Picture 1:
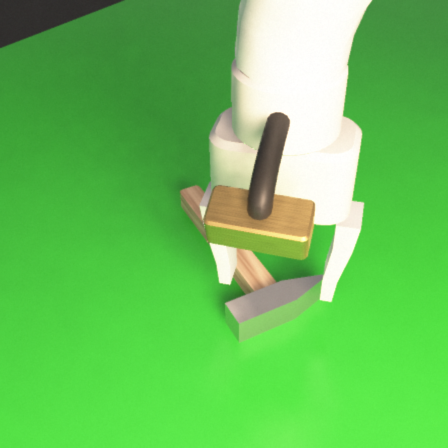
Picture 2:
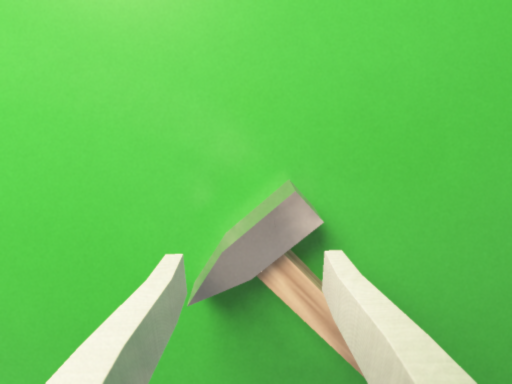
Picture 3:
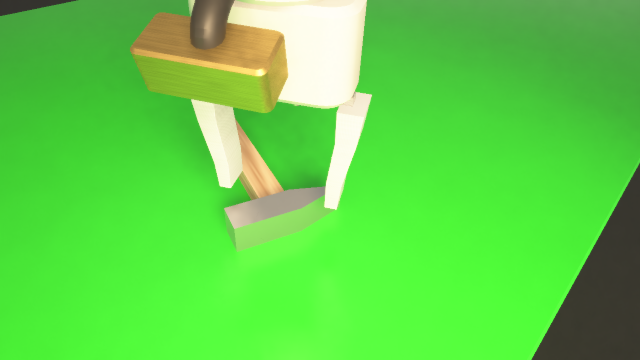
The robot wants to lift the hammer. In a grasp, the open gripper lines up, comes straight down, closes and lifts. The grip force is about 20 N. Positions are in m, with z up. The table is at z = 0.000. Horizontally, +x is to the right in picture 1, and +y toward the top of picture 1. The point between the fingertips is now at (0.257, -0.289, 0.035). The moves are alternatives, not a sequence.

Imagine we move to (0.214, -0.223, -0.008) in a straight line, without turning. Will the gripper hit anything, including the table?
Yes

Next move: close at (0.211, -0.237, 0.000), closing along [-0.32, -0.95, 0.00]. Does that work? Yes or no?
No

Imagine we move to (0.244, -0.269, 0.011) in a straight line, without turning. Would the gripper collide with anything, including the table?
Yes.
